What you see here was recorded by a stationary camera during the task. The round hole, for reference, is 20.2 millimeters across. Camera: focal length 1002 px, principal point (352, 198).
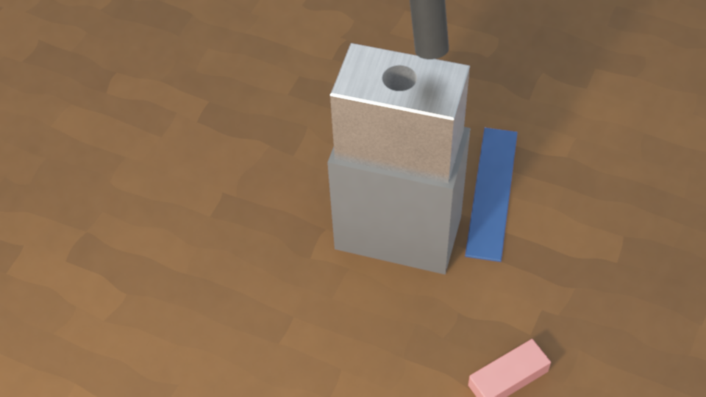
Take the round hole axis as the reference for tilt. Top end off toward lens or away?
away

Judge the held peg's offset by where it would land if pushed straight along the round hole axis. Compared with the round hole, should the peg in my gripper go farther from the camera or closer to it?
It should go closer to the camera.

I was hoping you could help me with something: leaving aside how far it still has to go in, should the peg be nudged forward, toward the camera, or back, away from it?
forward

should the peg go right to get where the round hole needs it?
no

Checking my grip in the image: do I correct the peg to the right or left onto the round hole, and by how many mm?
Left, 18.0 mm

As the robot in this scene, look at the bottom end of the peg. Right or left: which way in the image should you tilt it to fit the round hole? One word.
left
